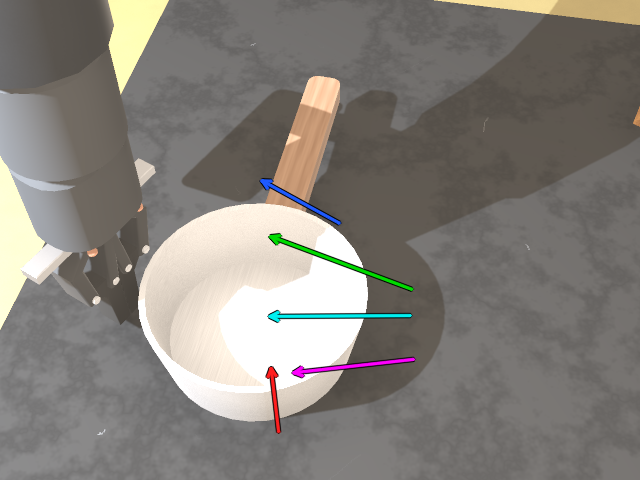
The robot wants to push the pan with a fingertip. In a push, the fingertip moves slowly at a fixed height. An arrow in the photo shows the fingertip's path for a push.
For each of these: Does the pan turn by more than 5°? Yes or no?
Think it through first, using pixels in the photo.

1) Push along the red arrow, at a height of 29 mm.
Center of mass: (261, 305)
Path: (278, 431) to (271, 368)
Looking along the push, its line passes 1 mm right of the center of mass.
That leaves almost no lever to turn it.
Answer: No
